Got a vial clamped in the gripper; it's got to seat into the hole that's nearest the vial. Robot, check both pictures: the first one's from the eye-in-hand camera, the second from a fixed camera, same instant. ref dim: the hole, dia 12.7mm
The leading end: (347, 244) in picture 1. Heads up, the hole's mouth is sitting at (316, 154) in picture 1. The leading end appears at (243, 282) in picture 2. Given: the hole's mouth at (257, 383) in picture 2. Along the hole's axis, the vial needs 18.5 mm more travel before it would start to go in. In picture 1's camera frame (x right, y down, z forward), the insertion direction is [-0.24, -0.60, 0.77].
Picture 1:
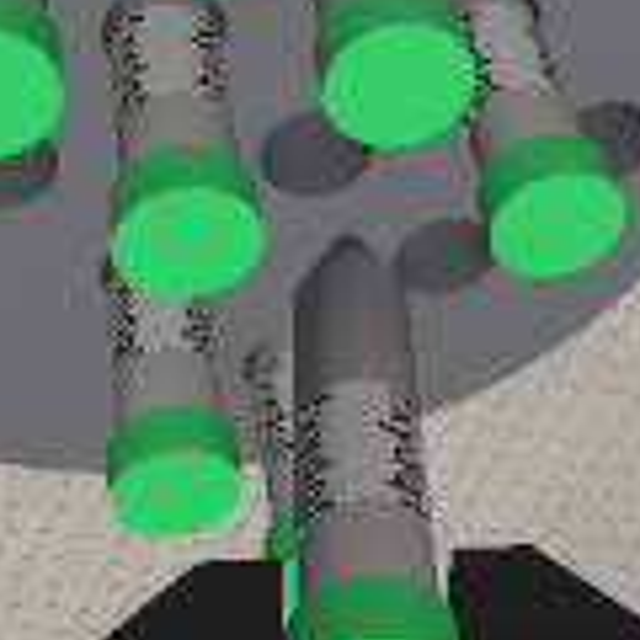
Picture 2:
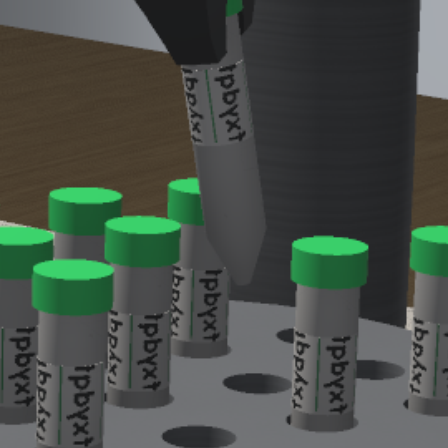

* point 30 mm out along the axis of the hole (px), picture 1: (358, 352)
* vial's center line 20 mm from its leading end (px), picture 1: (354, 372)
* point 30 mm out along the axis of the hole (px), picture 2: (264, 223)
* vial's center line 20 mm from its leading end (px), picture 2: (228, 178)
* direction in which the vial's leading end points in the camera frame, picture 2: [0.10, 0.94, 0.33]
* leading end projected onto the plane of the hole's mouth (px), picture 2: (239, 380)
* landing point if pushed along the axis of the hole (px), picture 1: (321, 129)
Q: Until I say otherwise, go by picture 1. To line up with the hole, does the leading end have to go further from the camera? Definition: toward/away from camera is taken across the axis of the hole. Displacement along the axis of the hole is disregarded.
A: yes
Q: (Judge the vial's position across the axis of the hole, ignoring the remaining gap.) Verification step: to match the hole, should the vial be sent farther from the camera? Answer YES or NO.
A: YES
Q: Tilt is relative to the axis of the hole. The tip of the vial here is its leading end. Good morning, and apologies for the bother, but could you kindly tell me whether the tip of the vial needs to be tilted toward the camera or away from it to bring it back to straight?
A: Toward
